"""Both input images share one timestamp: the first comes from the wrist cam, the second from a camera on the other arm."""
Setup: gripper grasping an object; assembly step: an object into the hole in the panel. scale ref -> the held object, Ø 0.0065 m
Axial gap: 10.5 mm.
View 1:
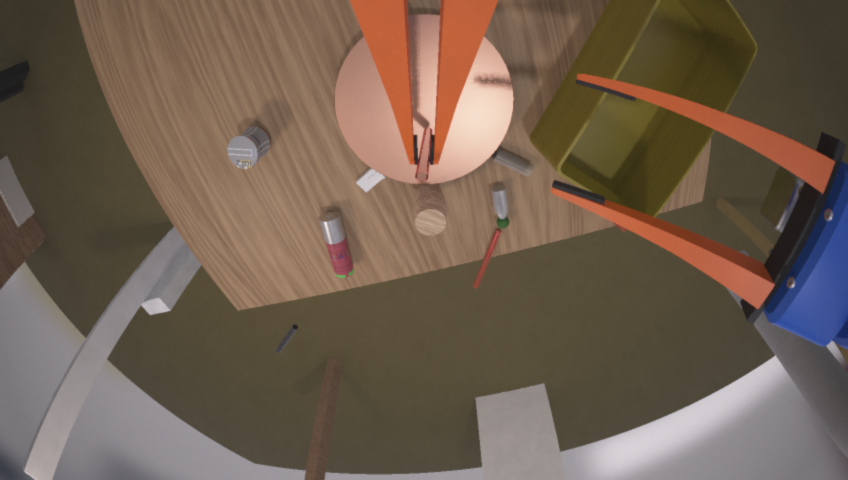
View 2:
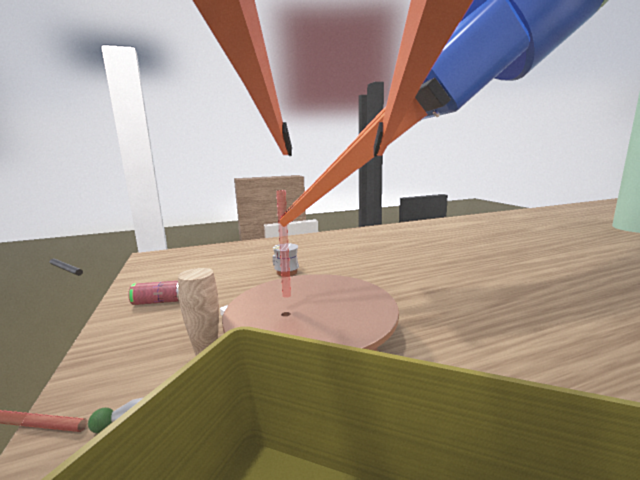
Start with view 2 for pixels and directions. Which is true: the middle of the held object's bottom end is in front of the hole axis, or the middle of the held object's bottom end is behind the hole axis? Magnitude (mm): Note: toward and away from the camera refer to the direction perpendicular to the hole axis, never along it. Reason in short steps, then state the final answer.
View 2: tip at (286, 296), hole at (285, 314)
View 1: tip at (428, 131), hole at (439, 128)
Let g be the gap along the axis, d the offset away from view 2's camera, and s the offset to the right in view 2
s ≈ 1.5 mm
In view 2 it looks 13.1 mm out along the axis: 0.89 g + 0.46 d = 13.1
In view 1 it looks -8.0 mm across the axis (right is positive): -1.0 d + 0.08 s = -8.0
Solving: g = 10.5 mm, d = 8.1 mm
So: Behind, 8.1 mm
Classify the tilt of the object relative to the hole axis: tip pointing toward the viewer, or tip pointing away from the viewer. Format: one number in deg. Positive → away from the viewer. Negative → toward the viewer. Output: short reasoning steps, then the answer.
If it were straight, the object would be seen about 65° from end-on
It's seen about 68° from end-on
Its rear end leans 68 - 65 = 3° away from the viewer, so its tip points toward the viewer
So: -3
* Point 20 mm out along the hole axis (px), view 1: (440, 136)
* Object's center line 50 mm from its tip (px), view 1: (424, 156)
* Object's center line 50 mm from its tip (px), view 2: (283, 229)
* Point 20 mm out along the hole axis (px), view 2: (284, 288)
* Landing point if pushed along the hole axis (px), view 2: (287, 308)
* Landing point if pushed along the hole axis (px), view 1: (427, 127)
